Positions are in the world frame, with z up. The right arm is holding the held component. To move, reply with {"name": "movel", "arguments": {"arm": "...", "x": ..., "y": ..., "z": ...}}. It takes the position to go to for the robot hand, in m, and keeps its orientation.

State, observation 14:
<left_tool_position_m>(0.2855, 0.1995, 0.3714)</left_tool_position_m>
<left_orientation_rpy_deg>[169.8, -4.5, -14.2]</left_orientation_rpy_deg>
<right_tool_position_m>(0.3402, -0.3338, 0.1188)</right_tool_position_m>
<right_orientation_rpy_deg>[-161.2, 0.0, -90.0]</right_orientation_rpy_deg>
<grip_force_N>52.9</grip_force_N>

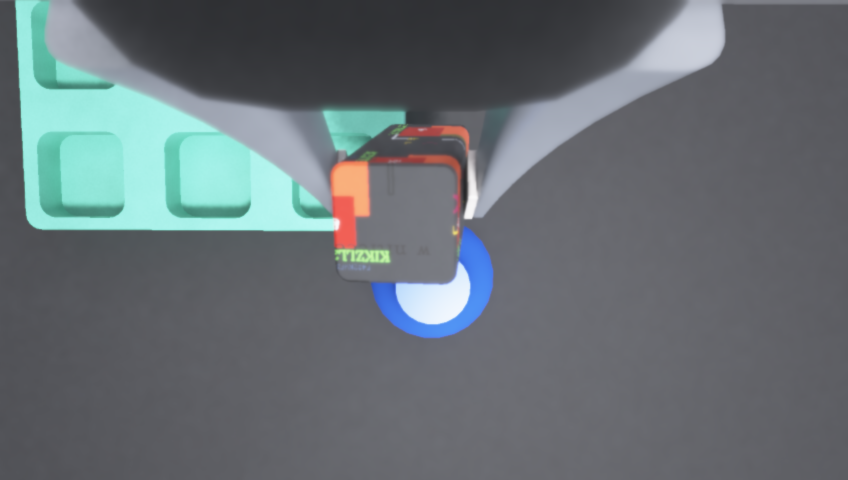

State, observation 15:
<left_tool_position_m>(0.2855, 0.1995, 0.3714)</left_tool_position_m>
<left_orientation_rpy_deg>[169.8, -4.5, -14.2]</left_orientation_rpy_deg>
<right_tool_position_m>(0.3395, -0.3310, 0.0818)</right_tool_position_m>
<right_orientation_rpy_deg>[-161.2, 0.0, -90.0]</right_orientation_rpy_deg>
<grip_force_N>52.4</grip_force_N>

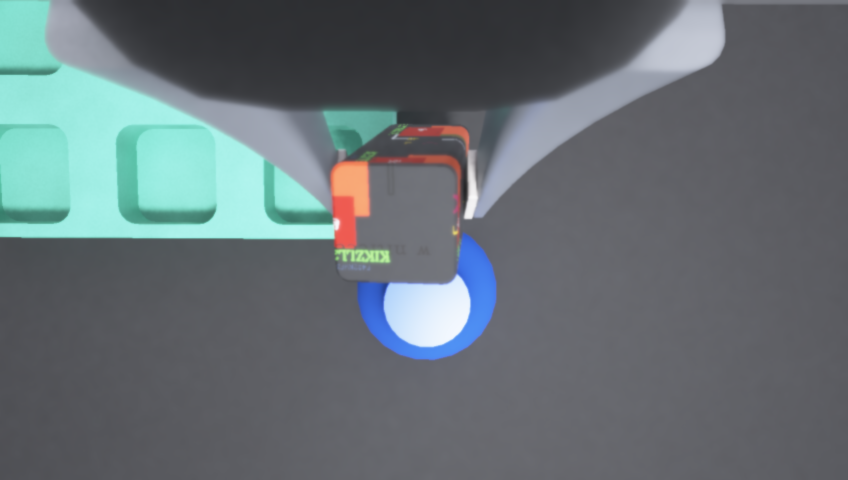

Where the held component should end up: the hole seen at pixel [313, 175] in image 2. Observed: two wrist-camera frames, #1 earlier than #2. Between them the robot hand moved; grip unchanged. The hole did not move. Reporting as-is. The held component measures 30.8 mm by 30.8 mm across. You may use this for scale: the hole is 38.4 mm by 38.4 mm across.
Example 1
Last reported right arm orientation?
[-161.2, 0.0, -90.0]
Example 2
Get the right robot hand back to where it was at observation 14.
{"name": "movel", "arguments": {"arm": "right", "x": 0.3402, "y": -0.3338, "z": 0.1188}}
